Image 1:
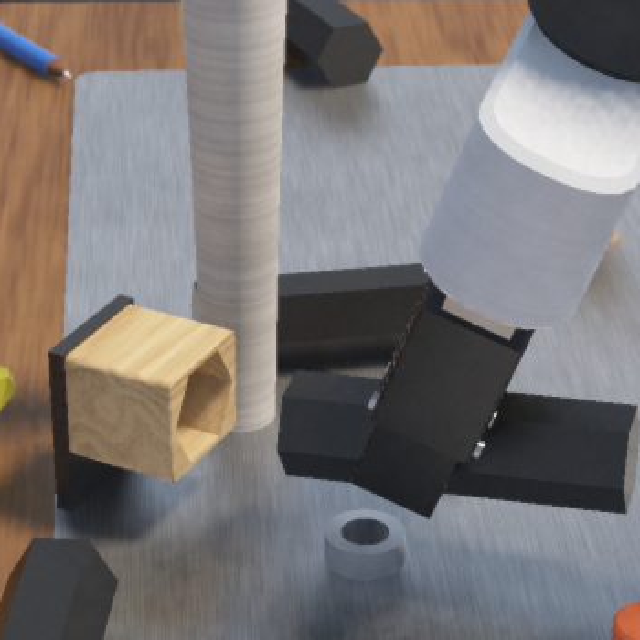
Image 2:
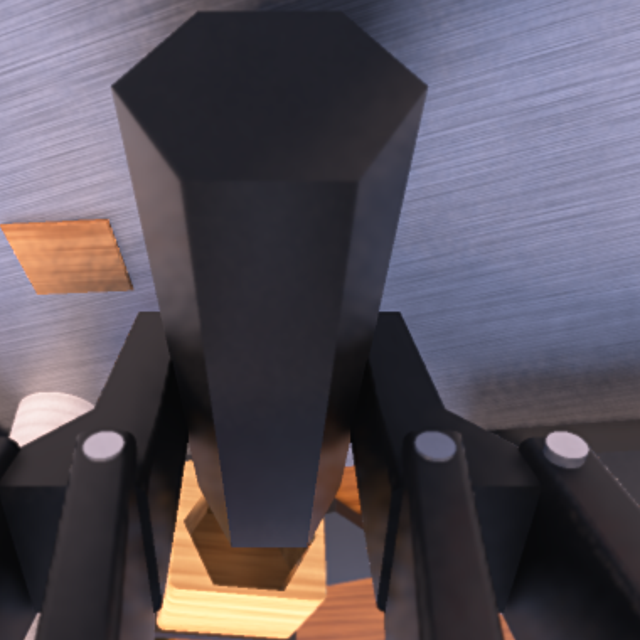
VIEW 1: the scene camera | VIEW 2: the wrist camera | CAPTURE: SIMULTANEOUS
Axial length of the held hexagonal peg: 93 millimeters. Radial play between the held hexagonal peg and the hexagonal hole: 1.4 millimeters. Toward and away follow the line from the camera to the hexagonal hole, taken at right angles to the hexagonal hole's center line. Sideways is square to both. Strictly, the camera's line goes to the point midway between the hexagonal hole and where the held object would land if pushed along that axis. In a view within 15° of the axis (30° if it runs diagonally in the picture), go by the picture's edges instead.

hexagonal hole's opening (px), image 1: (204, 406)
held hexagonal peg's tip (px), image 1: (291, 422)
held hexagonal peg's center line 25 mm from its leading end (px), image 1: (381, 432)
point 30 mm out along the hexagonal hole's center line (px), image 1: (301, 432)
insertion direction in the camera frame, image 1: [-0.89, -0.25, 0.37]
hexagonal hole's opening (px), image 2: (251, 527)
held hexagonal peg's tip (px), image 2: (269, 486)
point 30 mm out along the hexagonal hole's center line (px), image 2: (279, 472)
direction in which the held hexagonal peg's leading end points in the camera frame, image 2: [0.00, 0.57, 0.82]
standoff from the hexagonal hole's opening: 26 mm
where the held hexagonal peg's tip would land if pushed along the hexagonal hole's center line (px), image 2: (245, 533)
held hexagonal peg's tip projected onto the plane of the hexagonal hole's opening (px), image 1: (206, 399)
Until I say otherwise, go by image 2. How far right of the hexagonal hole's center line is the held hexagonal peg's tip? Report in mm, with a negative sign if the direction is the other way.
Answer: -1
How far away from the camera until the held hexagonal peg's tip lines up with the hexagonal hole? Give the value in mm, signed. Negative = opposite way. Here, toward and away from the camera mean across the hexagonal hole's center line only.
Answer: 2
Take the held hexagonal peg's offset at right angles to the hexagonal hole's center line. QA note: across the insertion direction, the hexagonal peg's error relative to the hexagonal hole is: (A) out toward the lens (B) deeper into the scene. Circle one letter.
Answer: A
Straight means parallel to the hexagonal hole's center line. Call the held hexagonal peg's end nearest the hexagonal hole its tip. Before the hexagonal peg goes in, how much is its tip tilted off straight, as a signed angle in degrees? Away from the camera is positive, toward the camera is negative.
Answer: +7°
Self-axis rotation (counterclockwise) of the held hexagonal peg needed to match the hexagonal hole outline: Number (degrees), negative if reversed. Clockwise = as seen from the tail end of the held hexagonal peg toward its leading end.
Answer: -1
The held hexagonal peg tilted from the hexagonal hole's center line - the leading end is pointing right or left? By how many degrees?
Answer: 10° right
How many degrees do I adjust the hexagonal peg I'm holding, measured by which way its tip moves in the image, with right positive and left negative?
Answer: -10°
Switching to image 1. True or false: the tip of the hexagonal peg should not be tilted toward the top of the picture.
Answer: False
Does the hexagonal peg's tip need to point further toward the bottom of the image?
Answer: No
